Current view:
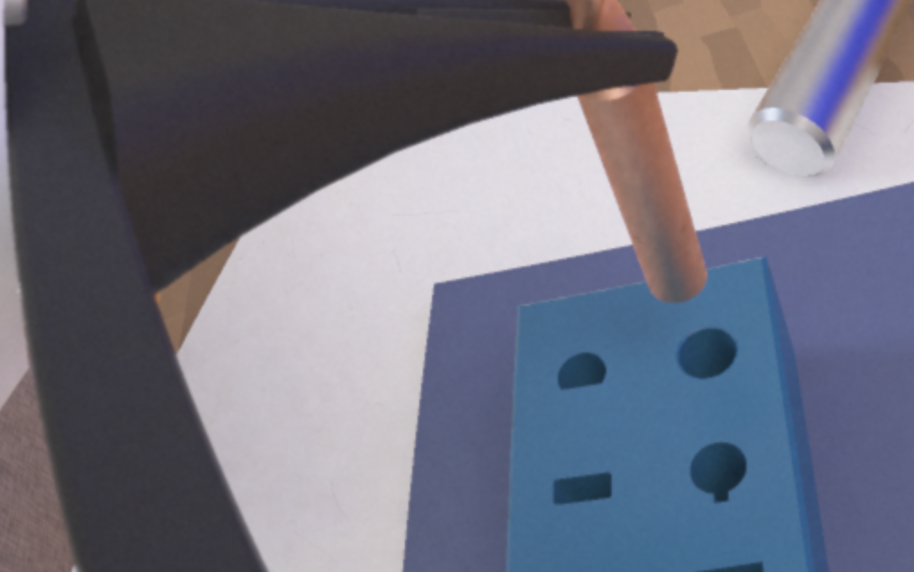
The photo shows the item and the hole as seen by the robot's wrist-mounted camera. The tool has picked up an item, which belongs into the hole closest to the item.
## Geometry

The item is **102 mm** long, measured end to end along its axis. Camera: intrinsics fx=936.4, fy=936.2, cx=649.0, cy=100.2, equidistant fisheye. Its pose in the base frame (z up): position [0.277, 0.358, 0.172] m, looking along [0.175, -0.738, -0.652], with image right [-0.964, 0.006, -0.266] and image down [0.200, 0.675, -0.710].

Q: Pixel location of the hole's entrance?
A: [706, 351]
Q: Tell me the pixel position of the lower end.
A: [678, 280]
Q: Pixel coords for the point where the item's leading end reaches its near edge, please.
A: [686, 299]
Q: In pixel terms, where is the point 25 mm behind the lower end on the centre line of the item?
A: [645, 179]
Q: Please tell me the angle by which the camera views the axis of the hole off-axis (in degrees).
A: 34
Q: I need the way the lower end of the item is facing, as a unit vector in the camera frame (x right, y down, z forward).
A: [0.19, 0.66, 0.73]
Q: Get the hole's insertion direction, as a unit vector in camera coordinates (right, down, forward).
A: [0.27, 0.71, 0.65]
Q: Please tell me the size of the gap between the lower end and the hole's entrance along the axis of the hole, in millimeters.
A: 20
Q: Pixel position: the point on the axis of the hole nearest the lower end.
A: [676, 281]
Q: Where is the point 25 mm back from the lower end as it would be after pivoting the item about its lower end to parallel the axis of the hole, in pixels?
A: [630, 168]
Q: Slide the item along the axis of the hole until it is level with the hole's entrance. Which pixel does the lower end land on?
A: [708, 350]
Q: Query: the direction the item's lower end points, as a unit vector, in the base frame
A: [0.07, -0.09, -0.99]
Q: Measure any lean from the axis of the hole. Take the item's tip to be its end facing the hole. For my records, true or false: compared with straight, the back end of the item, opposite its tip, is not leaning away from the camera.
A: True
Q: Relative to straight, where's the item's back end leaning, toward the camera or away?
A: It's leaning toward the camera.
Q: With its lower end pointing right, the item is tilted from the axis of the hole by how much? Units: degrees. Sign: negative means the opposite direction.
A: -3
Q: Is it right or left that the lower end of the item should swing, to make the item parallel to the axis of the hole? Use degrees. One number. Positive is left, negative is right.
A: -3
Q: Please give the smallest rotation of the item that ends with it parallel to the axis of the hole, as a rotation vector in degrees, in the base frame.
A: [5, 4, 0]
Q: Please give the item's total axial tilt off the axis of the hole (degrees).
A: 7
